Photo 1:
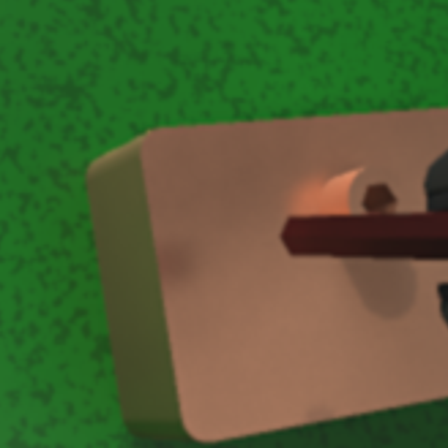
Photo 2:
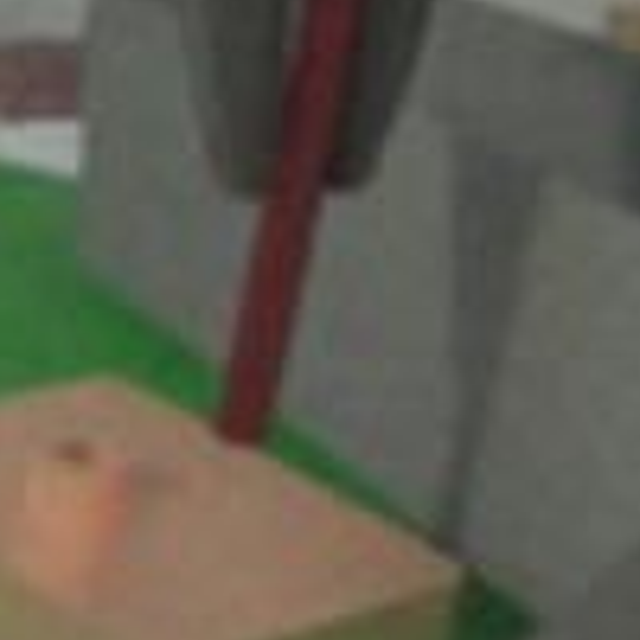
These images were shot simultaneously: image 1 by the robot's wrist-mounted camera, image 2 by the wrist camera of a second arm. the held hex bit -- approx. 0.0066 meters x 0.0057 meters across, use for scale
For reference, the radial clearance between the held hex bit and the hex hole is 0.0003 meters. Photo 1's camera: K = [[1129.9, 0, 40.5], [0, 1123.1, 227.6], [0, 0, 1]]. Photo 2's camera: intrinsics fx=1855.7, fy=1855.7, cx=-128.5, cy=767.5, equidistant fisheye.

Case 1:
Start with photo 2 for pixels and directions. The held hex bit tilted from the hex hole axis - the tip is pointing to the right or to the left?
Left

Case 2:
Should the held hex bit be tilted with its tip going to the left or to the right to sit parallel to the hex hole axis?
Right

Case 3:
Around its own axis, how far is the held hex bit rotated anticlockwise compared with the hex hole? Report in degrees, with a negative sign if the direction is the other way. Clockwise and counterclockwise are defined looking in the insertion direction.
-3

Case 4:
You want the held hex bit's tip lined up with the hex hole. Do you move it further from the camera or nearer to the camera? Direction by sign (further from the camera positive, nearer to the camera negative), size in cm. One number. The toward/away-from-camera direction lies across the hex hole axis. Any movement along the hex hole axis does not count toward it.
1.5

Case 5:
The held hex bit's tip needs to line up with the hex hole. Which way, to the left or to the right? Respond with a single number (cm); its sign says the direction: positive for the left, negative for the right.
1.8

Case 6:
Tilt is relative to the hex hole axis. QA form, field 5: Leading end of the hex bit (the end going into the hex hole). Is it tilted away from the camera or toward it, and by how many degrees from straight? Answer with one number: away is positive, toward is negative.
-4°
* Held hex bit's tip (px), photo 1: (297, 235)
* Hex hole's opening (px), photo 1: (380, 202)
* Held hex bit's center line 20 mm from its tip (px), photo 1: (385, 235)
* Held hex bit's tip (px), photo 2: (238, 440)
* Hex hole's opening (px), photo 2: (81, 452)
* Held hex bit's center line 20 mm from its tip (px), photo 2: (276, 270)
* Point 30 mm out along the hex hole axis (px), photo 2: (94, 215)
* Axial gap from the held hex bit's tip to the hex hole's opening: 0.9 cm
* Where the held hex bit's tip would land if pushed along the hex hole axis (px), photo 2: (230, 515)
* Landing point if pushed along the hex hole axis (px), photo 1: (262, 244)
